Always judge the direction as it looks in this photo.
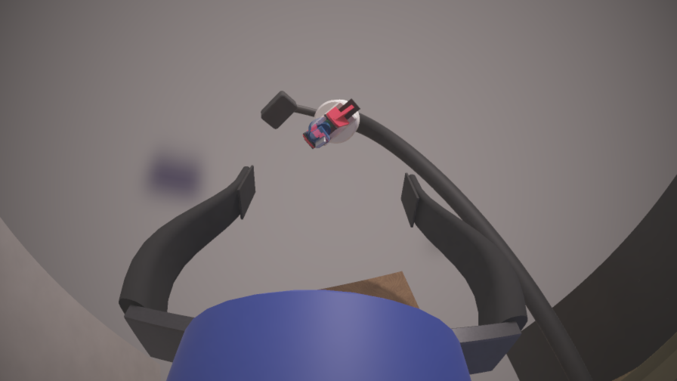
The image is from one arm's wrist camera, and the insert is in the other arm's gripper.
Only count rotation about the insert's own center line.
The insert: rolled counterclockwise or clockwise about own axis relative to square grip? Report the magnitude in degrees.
8° clockwise
